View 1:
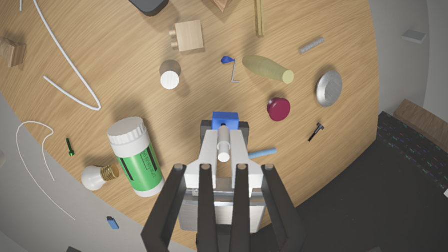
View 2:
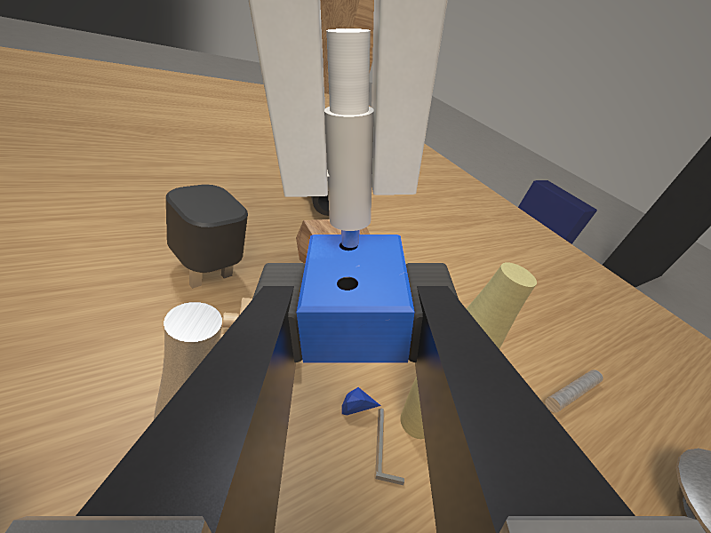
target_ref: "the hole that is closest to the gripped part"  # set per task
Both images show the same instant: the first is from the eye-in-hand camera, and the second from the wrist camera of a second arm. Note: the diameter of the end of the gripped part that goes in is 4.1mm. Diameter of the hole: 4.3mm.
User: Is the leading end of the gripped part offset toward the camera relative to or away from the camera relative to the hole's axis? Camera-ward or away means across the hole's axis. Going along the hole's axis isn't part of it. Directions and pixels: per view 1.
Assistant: Away
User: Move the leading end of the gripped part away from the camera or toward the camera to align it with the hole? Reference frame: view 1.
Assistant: Toward
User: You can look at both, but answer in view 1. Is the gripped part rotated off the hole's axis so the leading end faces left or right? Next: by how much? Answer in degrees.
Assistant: 0 degrees
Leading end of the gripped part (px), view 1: (224, 127)
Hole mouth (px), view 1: (223, 125)
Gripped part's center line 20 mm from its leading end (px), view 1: (224, 139)
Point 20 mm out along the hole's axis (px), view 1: (223, 137)
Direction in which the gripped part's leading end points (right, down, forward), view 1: [0.00, -0.45, 0.89]
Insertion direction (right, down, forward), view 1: [0.00, -0.45, 0.89]
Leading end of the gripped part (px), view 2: (350, 243)
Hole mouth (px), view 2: (348, 245)
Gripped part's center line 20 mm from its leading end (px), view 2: (349, 160)
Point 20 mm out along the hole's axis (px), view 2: (347, 165)
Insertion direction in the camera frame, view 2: [0.00, 0.80, 0.60]
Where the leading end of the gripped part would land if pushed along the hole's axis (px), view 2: (350, 248)
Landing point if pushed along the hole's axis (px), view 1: (224, 126)
